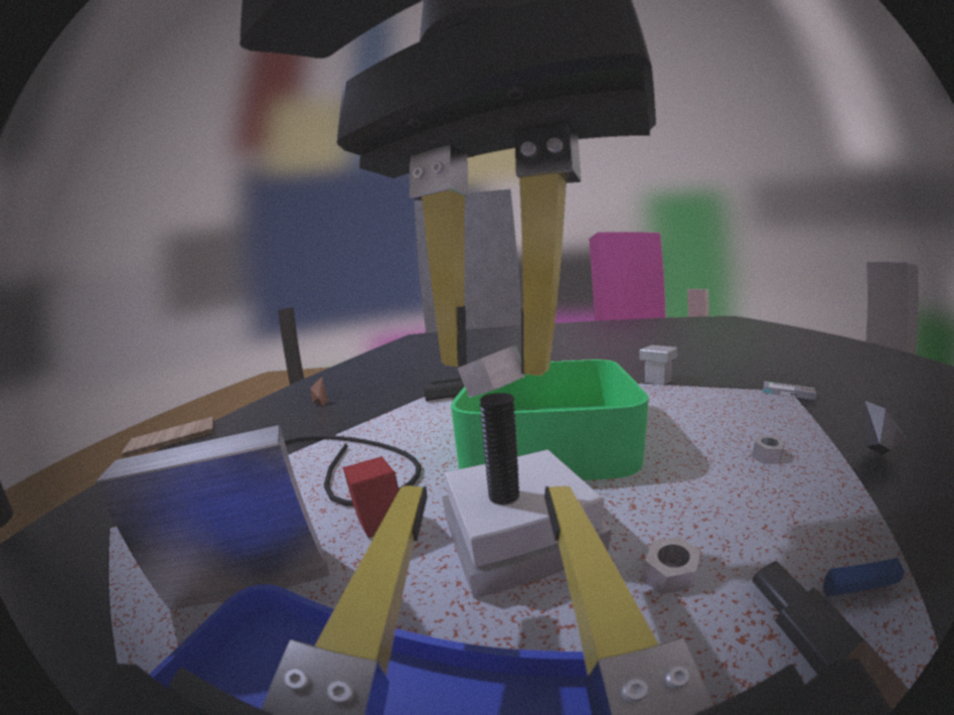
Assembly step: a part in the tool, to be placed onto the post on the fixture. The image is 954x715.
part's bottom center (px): [499, 384]
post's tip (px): [496, 397]
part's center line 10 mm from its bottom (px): [487, 356]
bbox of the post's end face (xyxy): [479, 392, 513, 403]
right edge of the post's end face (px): [513, 396]
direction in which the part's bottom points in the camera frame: [0.37, 0.93, 0.00]
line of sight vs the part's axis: 85°
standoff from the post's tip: 4 mm
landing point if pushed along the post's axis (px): [500, 395]
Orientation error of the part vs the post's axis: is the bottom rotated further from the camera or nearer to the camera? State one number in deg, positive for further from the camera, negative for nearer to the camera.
-11
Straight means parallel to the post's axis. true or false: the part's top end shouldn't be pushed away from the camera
true
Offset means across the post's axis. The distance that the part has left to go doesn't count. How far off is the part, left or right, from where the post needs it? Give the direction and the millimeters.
1 mm right
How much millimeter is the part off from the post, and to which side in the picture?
1 mm to the right
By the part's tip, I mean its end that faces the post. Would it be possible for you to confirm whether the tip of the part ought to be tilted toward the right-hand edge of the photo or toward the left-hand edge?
It ought to be tilted toward the left-hand edge.
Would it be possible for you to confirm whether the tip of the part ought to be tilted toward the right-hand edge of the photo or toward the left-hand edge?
It ought to be tilted toward the left-hand edge.
